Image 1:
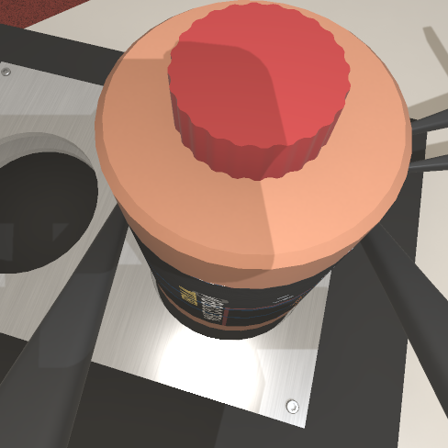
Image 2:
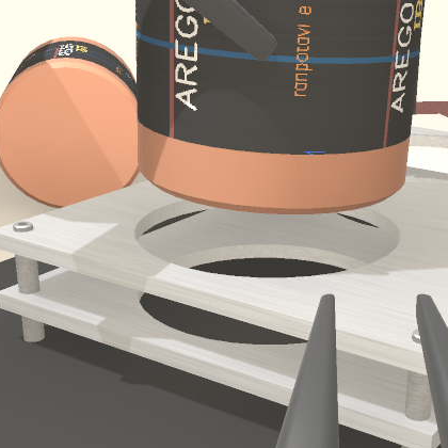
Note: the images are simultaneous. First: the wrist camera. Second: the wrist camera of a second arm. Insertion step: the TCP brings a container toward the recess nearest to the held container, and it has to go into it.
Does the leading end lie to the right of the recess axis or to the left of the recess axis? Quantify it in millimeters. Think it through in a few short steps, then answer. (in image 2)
Leading end at [272, 175], recess at [268, 228]
Gap along the axis ≈ 13.8 mm
Pushed straight in, it lands at [272, 229]
Its miss has a component of 3.3 px to the right
Scale that way ≈ 4.05 px/mm
Offset = 3.3 / 4.05 = 0.8 mm
=> Right, 0.8 mm
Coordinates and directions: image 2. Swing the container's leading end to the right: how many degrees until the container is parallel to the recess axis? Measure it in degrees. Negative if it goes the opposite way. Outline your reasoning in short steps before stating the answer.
Leading end at [272, 175]
30 mm back along its center line: [278, 47]
If it were straight, that would be at [274, 47]
The difference has a component of 4.6 px to the right
At about 4.4 px/mm, that's 4.6 / 4.4 = 1.0 mm
Its rear end leans asin(1.0 / 30) = 2° that way, so its leading end points to the left
=> +2
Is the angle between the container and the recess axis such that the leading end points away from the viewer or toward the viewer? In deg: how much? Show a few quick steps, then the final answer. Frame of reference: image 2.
If it were straight, the container would be seen about 75° from end-on
It's seen about 74° from end-on
Its rear end leans 75 - 74 = 1° toward the viewer, so its leading end points away from the viewer
=> Away, 1°
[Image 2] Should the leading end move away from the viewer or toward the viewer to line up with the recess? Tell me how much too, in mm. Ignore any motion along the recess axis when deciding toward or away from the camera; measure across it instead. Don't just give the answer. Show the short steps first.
Image 2: leading end at [272, 175], recess at [268, 228]
Image 1: leading end at [232, 243], recess at [229, 255]
Let g be the gap along the axis, d the offset away from image 2's camera, and s the offset to the right in image 2
s ≈ 0.8 mm
In image 2 it looks 12.7 mm out along the axis: 0.95 g + 0.32 d = 12.7
In image 1 it looks 0.5 mm across the axis (right is positive): -0.87 d - 0.49 s = 0.5
Solving: g = 13.7 mm, d = -1.0 mm
=> Away, 1.0 mm
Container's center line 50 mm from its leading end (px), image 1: [240, 189]
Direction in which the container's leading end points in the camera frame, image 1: [0.01, 0.44, 0.90]
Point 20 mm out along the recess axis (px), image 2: [269, 149]
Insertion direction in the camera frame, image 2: [-0.03, 0.92, 0.38]
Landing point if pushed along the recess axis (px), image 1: [231, 252]
